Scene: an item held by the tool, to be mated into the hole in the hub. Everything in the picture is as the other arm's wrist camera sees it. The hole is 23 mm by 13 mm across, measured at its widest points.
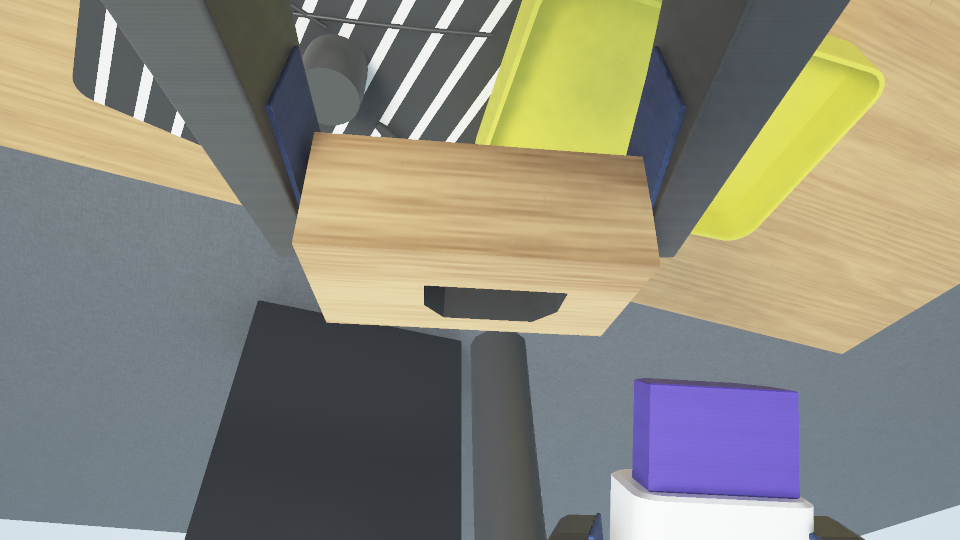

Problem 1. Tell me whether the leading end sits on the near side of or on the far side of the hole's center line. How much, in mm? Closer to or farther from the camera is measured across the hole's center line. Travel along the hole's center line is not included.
8.8 mm to the far side
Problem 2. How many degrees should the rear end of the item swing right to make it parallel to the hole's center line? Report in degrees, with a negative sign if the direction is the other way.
6
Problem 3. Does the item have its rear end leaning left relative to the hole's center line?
Yes
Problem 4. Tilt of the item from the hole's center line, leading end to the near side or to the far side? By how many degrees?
19° to the near side
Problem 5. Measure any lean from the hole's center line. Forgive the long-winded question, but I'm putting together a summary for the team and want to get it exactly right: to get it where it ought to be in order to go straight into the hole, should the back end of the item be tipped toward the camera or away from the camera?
Toward
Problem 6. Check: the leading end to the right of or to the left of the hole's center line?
Right
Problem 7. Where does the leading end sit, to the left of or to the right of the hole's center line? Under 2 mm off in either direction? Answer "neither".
Right
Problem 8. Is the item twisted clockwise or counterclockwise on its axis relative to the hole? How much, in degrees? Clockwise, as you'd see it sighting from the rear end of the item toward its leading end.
2° counterclockwise
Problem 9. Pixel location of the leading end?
(705, 383)
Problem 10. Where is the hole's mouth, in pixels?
(492, 305)
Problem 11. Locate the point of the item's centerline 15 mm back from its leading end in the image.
(705, 480)
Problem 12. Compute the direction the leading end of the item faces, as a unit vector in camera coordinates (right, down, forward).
[0.06, -0.99, 0.12]
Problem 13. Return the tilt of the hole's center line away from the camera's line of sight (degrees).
67
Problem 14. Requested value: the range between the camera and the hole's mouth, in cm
9.2 cm
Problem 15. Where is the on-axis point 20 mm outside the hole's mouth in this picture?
(490, 426)
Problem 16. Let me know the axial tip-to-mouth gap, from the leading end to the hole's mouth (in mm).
12.3
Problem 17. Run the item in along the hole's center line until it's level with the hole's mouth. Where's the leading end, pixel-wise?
(693, 312)
